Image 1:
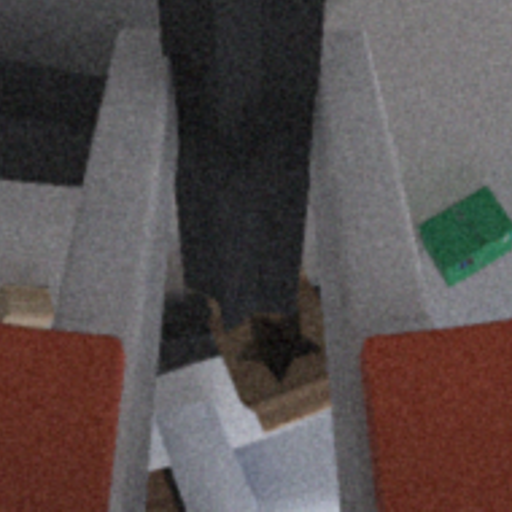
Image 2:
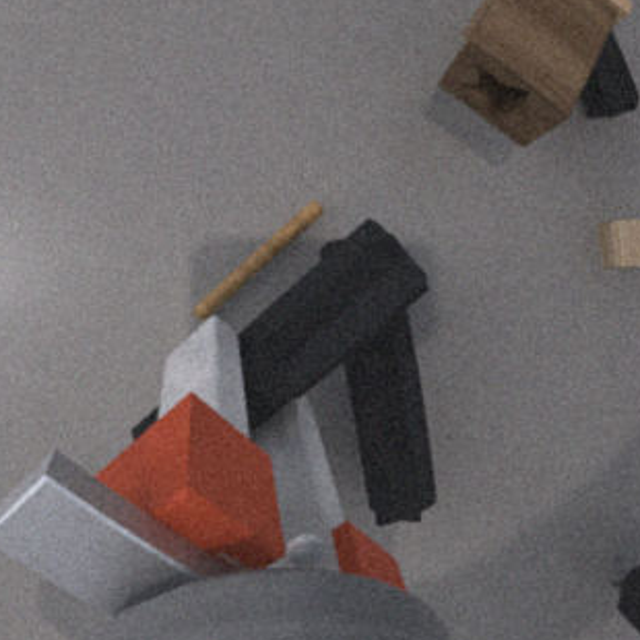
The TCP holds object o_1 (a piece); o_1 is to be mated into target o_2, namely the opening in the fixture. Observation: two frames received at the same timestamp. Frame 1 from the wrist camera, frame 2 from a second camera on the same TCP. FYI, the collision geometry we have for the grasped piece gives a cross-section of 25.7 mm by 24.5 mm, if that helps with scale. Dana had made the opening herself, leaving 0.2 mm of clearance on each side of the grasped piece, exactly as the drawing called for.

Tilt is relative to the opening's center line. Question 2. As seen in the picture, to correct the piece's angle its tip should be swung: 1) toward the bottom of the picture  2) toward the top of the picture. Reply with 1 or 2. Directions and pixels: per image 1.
2
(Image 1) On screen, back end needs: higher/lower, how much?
Lower, 14°
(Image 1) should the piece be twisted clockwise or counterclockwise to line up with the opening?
counterclockwise
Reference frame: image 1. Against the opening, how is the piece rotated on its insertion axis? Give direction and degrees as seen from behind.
Clockwise 20°
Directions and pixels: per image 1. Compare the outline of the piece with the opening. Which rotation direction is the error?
Clockwise
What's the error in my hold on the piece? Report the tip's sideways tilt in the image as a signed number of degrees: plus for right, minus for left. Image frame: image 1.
-9°
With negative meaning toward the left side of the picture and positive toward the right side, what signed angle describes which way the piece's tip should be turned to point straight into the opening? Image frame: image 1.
+9°
